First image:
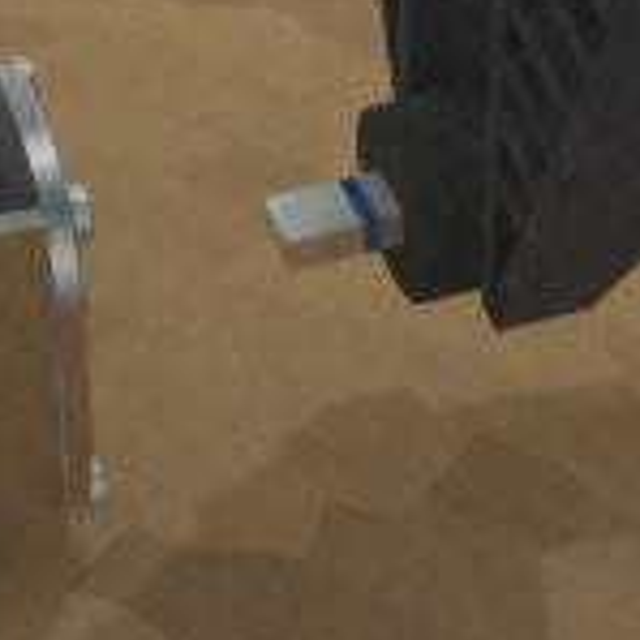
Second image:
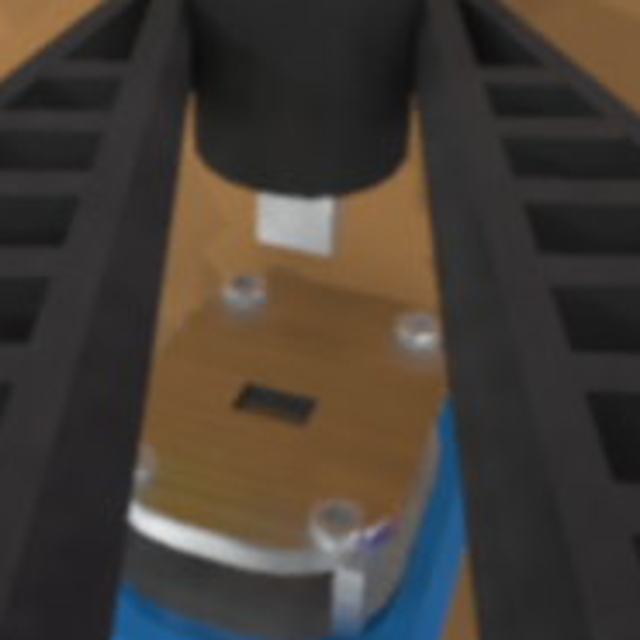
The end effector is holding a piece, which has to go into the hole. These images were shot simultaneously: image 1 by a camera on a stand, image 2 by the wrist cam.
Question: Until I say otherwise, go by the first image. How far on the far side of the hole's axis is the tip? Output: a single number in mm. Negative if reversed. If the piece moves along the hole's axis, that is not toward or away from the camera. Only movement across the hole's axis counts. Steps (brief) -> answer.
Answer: The first image: tip at (276, 235), hole at (48, 270)
The second image: tip at (299, 237), hole at (275, 404)
Let g be the gap along the axis, d the offset away from the first image's camera, and s the offset downward in the first image
s ≈ 0.7 mm
In the first image it looks 24.4 mm out along the axis: 0.99 g - 0.15 d = 24.4
In the second image it looks 17.4 mm out along the axis: 0.76 g + 0.54 d + 0.36 s = 17.4
Solving: g = 24.3 mm, d = -2.4 mm
Final answer: -2.4
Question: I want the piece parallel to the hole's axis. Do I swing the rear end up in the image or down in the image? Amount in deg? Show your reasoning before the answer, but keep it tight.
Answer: Tip at (276, 235)
20 mm back along its center line: (455, 190)
If it were straight, that would be at (453, 203)
The difference has a component of 12.6 px up in the image
At about 9.33 px/mm, that's 12.6 / 9.33 = 1.4 mm
Its rear end leans asin(1.4 / 20) = 4° that way, so its tip points down in the image
Final answer: Down, 4°
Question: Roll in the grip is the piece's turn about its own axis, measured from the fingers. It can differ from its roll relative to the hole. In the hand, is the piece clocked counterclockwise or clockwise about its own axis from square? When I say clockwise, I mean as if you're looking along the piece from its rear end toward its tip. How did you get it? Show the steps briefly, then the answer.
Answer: Across its tip, its midline runs from (275, 221) to (277, 249)
Square in the fingers, that would run from (277, 225) to (276, 245)
So it's rolled about 18° clockwise
Final answer: Clockwise
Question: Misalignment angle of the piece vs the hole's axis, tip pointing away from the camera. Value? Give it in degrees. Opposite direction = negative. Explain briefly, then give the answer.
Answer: Tip at (276, 235)
20 mm back along its center line: (455, 190)
If it were straight, that would be at (453, 203)
The difference has a component of 4.2 px toward the camera
At about 3.18 px/mm, that's 4.2 / 3.18 = 1.3 mm
Its rear end leans asin(1.3 / 20) = 4° that way, so its tip points away from the camera
Final answer: +4
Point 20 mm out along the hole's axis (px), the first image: (231, 237)
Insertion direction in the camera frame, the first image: [-0.97, 0.17, -0.19]
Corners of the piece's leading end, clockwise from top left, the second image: (271, 220), (338, 235), (328, 256), (259, 240)
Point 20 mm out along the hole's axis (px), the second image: (280, 261)
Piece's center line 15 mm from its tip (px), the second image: (301, 120)
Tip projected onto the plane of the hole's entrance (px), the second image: (291, 414)
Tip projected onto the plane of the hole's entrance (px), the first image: (53, 276)
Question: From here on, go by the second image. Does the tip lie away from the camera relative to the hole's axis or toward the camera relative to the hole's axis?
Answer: Toward
